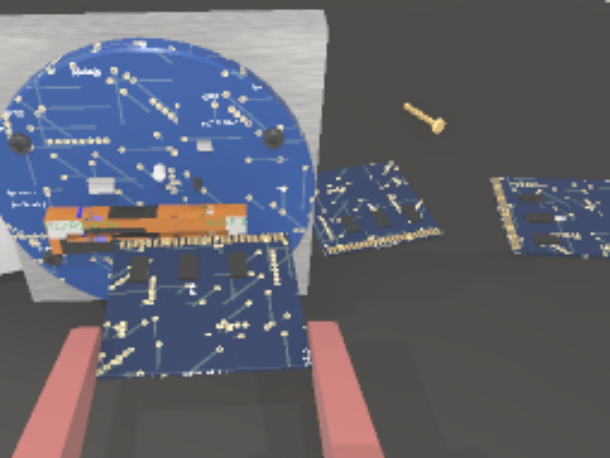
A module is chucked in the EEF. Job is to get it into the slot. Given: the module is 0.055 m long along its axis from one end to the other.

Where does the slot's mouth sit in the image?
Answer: (147, 236)
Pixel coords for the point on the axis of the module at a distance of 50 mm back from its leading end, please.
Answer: (204, 357)
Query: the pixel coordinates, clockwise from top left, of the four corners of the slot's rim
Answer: (66, 235), (227, 231), (227, 236), (67, 240)
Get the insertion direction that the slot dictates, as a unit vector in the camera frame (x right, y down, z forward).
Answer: [-0.02, -0.71, 0.70]
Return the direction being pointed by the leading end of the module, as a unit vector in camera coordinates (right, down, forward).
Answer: [-0.06, -0.65, 0.76]
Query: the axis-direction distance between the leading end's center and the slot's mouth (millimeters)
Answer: 13.6 mm
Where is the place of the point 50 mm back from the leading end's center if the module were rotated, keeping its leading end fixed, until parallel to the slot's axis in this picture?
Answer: (198, 368)
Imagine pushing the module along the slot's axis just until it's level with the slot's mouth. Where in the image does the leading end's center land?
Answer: (203, 210)
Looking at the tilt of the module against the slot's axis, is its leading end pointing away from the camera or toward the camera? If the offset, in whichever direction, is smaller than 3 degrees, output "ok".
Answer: Away
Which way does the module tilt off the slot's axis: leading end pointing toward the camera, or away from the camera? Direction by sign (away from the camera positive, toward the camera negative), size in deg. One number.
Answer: 5
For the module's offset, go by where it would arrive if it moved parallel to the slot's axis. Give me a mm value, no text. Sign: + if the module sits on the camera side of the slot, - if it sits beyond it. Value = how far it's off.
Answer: 12.8
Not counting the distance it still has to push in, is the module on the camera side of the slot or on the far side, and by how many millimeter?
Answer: On the camera side, 12.8 mm.
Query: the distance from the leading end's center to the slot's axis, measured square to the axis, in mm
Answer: 21.6 mm
